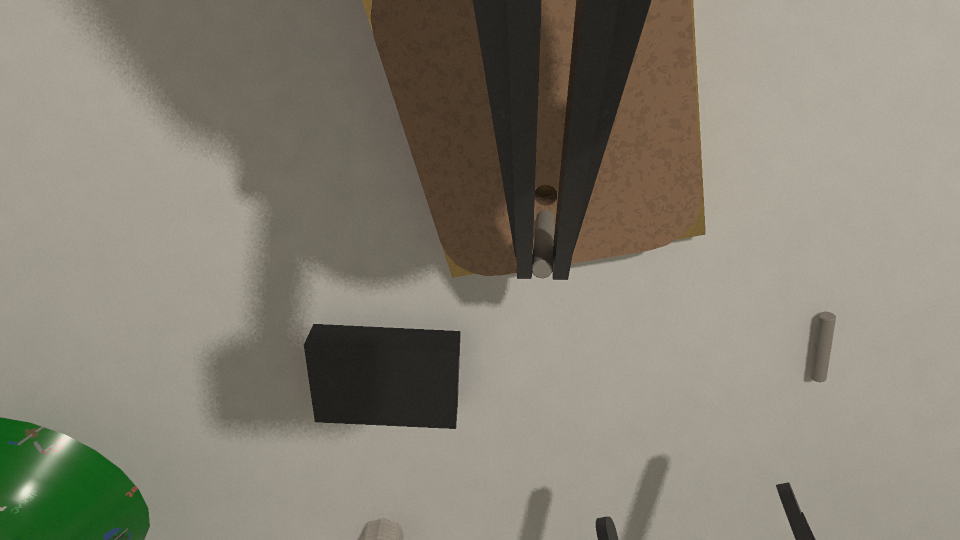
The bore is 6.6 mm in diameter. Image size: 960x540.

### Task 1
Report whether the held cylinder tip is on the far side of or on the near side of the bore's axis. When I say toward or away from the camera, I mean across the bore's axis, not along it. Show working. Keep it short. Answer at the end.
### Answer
Tip at (545, 217), bore at (545, 195)
Gap along the axis ≈ 7.6 mm
Pushed straight in, it lands at (545, 206)
Its miss has a component of 10.4 px to the far side
Scale that way ≈ 3.17 px/mm
Offset = 10.4 / 3.17 = 3.3 mm
So: far side

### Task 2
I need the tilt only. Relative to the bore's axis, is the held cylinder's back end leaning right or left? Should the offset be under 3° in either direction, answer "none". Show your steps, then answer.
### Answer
Tip at (545, 217)
20 mm back along its center line: (543, 252)
If it were straight, that would be at (546, 252)
The difference has a component of 3.2 px left
At about 4.05 px/mm, that's 3.2 / 4.05 = 0.8 mm
Its back end leans asin(0.8 / 20) = 2° that way, so its tip points right
So: none
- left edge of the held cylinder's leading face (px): (536, 217)
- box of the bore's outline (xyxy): [533, 184, 556, 205]
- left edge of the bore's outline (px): (533, 196)
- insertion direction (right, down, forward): [0.09, -0.52, 0.85]
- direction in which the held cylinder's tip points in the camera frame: [0.13, -0.52, 0.85]
